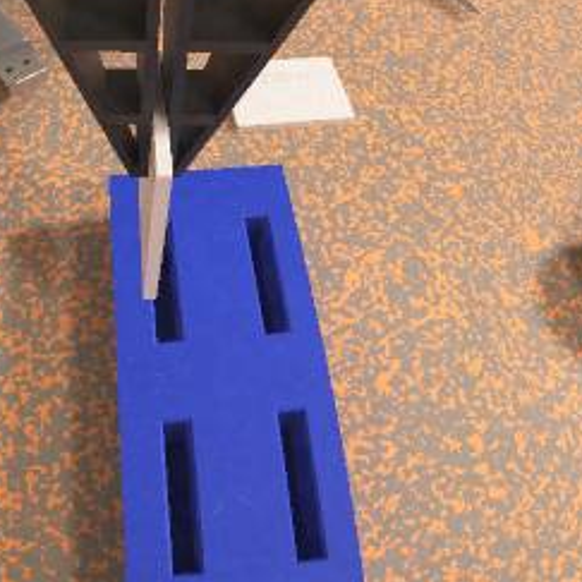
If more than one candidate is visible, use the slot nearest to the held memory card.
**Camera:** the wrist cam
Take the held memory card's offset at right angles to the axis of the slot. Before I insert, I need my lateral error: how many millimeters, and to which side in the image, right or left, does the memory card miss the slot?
3 mm, left

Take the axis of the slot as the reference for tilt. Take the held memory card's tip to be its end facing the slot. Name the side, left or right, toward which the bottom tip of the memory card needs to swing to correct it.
right

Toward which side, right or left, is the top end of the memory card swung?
right

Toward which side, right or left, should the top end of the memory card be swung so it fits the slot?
left
